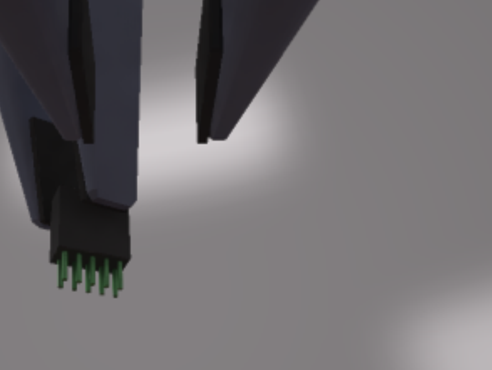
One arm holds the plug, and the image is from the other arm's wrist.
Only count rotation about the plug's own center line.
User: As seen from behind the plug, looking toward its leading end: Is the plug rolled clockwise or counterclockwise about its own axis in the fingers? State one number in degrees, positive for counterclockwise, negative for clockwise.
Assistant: -25.6
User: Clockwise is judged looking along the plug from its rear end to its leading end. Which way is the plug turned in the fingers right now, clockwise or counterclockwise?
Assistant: Clockwise
